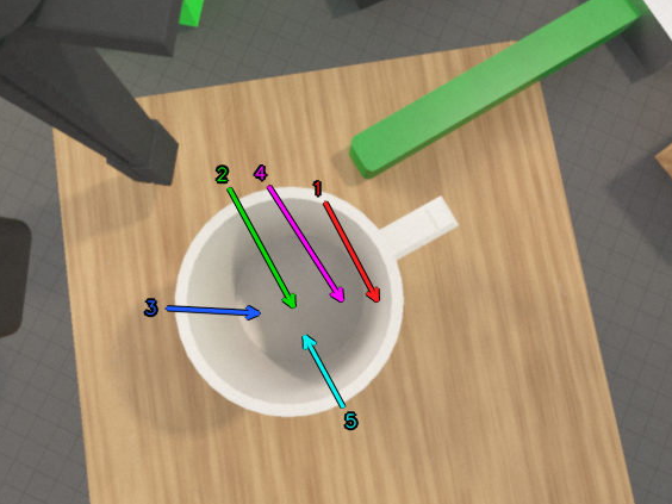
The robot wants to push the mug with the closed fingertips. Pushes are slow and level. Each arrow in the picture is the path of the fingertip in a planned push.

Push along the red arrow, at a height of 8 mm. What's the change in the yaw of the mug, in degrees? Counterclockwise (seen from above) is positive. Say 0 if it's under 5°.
-38
